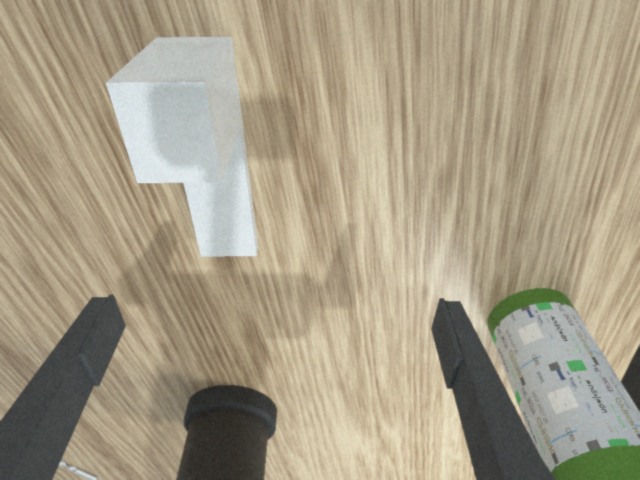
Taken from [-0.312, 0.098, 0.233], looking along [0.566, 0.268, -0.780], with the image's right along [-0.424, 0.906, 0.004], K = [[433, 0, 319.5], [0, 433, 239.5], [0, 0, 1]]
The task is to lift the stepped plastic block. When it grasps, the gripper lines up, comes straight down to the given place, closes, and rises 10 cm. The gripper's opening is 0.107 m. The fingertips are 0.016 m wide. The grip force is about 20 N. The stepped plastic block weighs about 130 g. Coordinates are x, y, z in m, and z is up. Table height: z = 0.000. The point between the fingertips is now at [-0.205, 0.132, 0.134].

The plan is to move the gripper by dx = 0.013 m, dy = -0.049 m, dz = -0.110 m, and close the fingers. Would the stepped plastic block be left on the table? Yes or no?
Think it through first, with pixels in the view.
Open fingertips: [94, 140] and [299, 143]
Their height above the table: 0.024 m
Way in: clear.
The fingers overlap it by 0.043 m from their tips.
Width at the pads: 0.037 m
Once gripped, the pads press on it head-on.
Weight: about 130 g
Center of mass: [197, 132], 0.005 m horizontally from the middle of where it's gripped
The pads can hold that.
Answer: No
